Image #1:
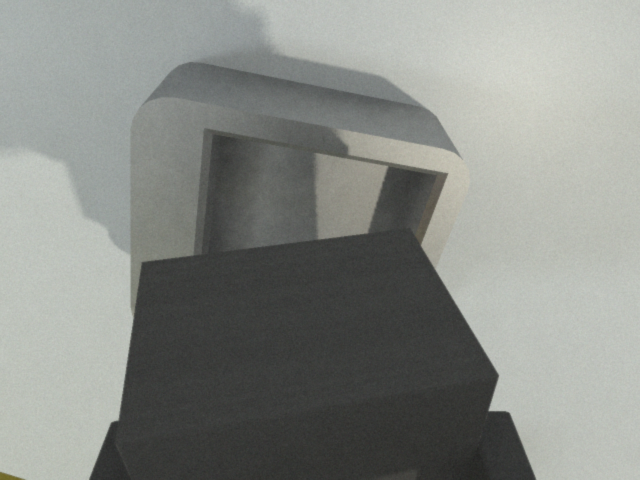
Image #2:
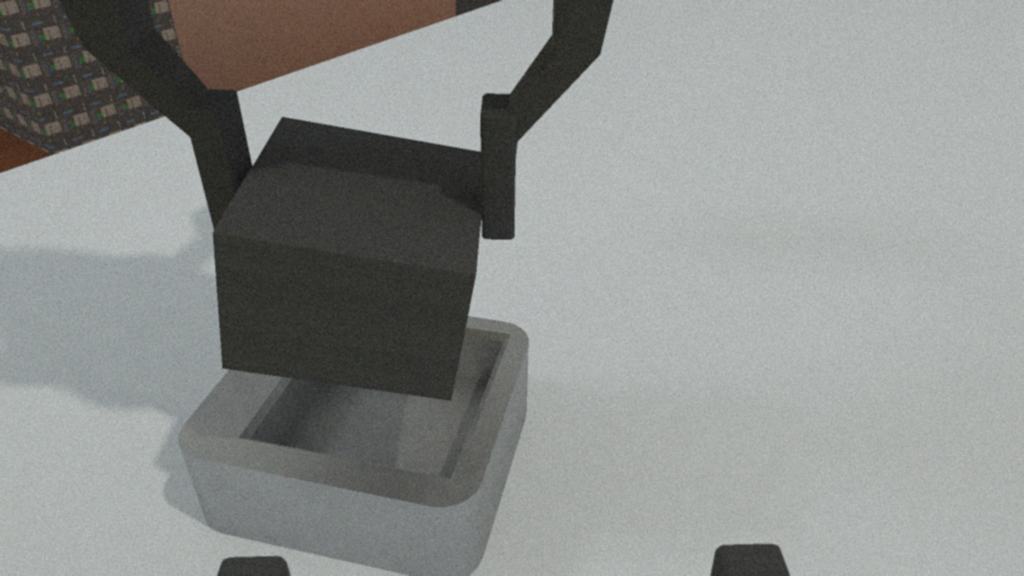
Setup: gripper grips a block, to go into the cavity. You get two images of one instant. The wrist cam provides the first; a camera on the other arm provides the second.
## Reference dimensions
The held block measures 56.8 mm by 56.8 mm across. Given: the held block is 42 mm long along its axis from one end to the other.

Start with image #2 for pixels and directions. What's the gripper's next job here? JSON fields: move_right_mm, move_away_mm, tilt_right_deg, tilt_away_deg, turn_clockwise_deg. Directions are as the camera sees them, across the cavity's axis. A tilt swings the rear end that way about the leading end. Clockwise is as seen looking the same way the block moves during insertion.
{"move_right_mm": 5.4, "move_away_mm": 3.1, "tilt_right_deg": -9, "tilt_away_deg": 5, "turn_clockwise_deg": 13}
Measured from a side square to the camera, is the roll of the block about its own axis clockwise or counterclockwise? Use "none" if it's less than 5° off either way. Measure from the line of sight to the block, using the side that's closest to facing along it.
Clockwise
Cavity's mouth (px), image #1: (306, 252)
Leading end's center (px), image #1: (287, 336)
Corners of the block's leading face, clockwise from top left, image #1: (141, 260), (409, 226), (391, 390), (188, 426)
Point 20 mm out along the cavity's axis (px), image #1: (306, 296)
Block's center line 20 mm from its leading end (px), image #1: (301, 405)
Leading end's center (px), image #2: (358, 313)
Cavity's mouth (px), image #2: (386, 381)
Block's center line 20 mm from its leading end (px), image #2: (363, 256)
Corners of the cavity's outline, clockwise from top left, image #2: (336, 310), (503, 337), (450, 473), (248, 434)
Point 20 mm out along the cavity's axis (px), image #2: (380, 330)
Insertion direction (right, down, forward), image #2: [-0.01, 0.82, 0.58]
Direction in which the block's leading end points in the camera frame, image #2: [-0.19, 0.77, 0.61]
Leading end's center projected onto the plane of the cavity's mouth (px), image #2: (369, 391)
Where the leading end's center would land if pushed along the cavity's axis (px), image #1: (291, 264)
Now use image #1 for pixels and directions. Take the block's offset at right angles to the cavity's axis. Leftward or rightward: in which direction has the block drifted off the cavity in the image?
Leftward
